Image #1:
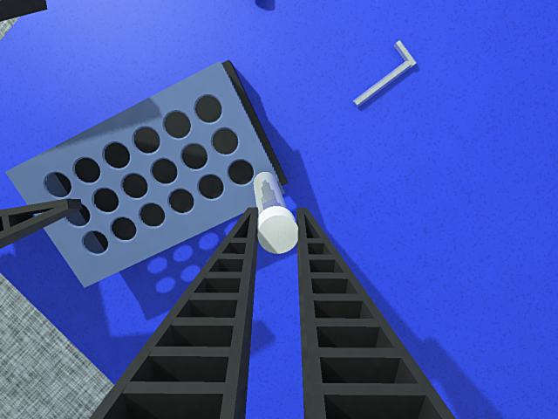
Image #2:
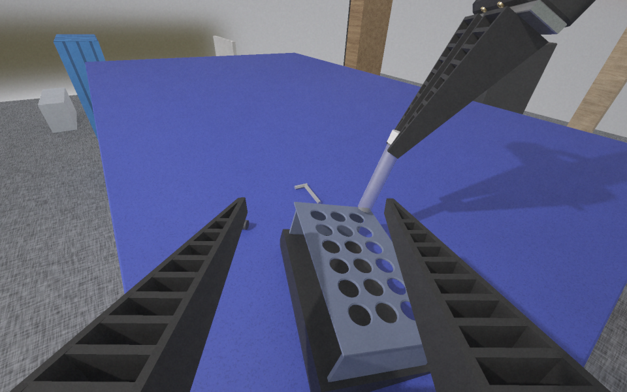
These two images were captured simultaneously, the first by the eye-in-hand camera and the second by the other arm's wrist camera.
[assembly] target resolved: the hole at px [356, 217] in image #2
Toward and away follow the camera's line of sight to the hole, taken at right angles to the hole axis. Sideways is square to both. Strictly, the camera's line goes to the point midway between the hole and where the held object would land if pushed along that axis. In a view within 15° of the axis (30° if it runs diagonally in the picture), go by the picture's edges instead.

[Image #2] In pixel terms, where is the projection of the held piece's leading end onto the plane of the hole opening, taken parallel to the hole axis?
(362, 211)
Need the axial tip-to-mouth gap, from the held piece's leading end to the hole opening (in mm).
3.4 mm
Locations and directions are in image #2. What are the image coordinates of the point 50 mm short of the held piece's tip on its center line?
(383, 169)
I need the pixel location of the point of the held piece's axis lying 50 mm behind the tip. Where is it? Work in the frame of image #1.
(271, 206)
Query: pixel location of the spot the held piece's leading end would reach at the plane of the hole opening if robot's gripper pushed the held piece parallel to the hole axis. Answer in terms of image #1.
(265, 181)
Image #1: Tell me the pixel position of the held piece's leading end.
(265, 182)
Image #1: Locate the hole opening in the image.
(241, 172)
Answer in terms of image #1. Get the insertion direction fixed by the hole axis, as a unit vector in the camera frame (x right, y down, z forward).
[-0.02, -0.27, 0.96]
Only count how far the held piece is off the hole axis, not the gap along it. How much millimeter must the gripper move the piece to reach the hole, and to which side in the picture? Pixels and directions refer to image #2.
3.0 mm to the left
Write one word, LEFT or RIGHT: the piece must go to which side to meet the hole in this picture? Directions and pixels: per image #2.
LEFT
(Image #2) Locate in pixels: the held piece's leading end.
(363, 209)
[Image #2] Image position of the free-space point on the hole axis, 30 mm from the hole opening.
(367, 194)
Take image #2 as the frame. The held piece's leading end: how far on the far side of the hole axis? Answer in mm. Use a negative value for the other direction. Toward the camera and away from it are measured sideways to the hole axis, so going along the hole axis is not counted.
16.2
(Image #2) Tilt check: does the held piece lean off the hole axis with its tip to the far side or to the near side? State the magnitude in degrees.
near side, 5°
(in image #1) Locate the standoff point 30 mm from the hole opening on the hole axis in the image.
(237, 182)
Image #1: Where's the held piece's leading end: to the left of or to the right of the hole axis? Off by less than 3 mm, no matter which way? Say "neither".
right
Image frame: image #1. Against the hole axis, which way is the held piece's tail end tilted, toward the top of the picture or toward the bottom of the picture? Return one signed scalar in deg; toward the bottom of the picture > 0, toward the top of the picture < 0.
2
